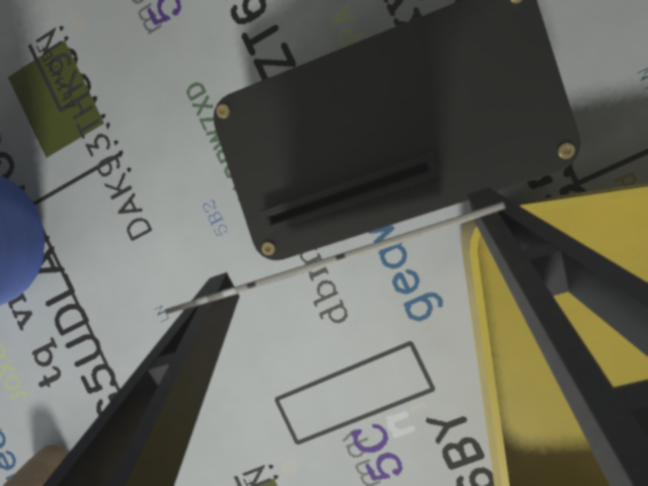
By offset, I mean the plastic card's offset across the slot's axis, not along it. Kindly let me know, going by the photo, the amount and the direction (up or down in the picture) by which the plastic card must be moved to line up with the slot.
Up, 19.1 mm
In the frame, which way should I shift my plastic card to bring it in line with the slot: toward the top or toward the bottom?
top
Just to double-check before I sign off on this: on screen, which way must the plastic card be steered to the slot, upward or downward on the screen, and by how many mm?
Upward, 19.1 mm
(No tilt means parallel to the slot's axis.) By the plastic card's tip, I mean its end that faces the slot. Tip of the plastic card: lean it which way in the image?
Right
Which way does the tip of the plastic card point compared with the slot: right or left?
Left
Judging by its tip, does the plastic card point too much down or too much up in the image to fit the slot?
down
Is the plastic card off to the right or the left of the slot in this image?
The right
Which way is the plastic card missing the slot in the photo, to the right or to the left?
It's missing it to the right.
